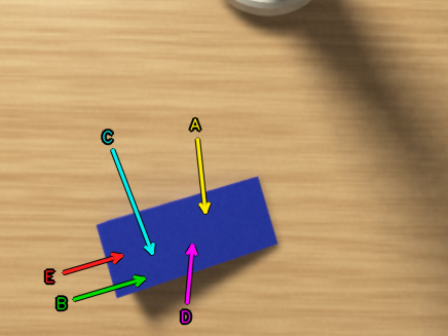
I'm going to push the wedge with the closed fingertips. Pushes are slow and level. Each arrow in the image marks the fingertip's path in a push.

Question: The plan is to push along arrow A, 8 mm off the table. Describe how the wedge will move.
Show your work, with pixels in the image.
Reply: The push goes from (197, 139) to (205, 212).
In the image, it goes mostly down.
The center of mass is at (170, 239).
The push's line passes right of the center of mass.
Pushing down, right of the center of mass, turns it clockwise.
Answer: It slides, and turns clockwise by about 25° (seen from above).
